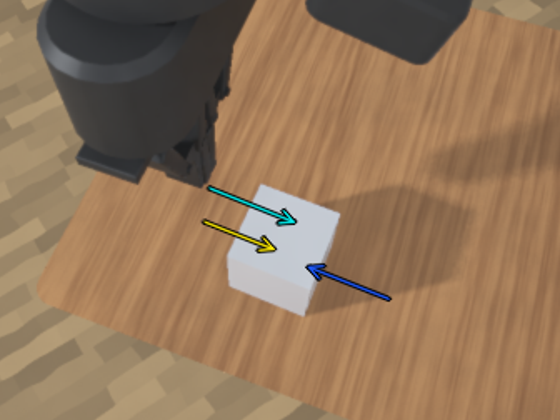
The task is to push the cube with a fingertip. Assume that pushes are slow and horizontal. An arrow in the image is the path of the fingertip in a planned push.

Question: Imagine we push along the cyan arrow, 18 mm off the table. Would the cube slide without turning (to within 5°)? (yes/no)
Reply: no
